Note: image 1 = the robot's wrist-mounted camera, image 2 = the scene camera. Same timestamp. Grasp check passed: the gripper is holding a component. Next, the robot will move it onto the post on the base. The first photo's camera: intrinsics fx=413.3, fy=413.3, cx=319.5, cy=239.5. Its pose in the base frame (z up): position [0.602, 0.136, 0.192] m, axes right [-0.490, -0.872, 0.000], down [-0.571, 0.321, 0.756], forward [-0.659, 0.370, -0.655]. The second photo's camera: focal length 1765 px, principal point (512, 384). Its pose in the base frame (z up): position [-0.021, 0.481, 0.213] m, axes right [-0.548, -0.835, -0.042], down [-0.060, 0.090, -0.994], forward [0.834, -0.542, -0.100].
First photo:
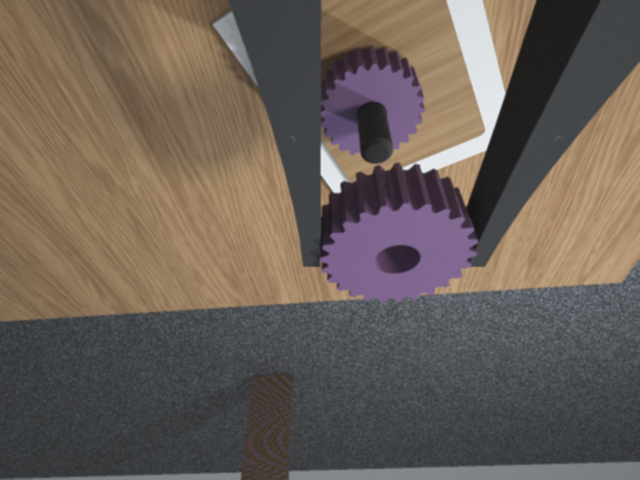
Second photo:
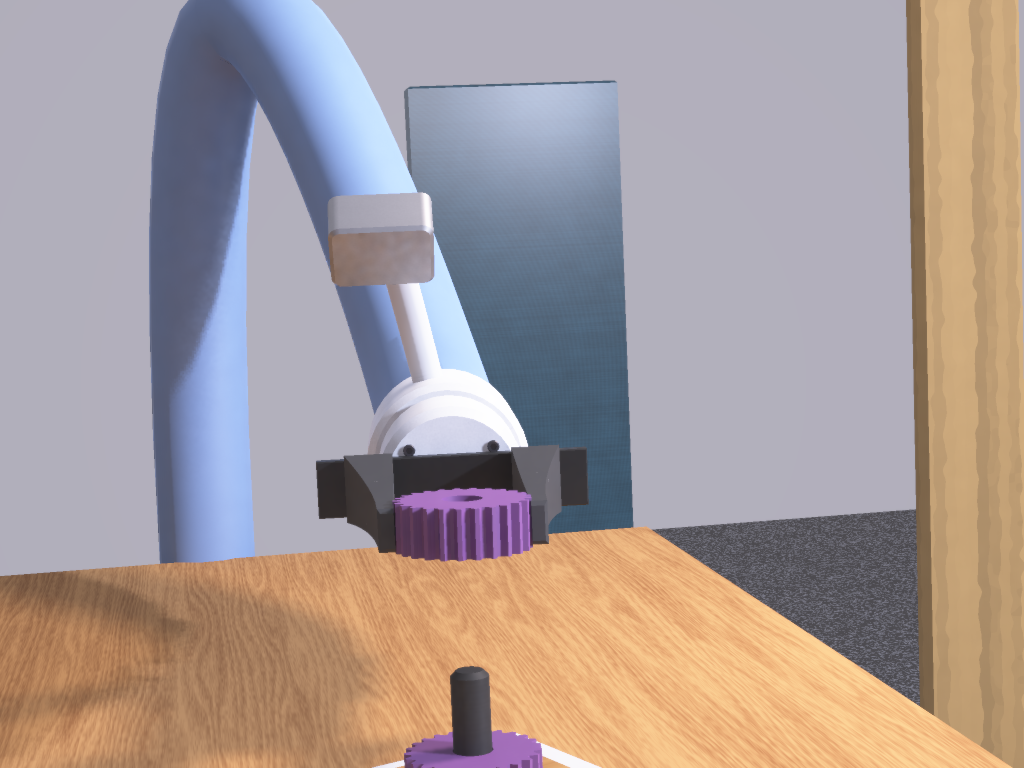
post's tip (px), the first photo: (377, 153)
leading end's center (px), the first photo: (390, 219)
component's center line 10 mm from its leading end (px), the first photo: (394, 241)
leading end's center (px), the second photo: (463, 548)
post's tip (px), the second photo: (469, 669)
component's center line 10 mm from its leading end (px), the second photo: (462, 519)
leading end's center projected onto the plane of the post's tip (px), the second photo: (469, 666)
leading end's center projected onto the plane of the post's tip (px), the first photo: (378, 144)
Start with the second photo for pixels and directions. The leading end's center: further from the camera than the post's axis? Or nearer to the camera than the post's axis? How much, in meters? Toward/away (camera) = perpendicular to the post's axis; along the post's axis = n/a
0.005 m further
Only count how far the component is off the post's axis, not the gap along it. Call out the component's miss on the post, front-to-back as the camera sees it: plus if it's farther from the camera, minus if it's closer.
+5 mm
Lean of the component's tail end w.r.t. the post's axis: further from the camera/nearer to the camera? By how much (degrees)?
1 degree further
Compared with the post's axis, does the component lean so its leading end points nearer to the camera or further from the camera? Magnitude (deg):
1 degree nearer
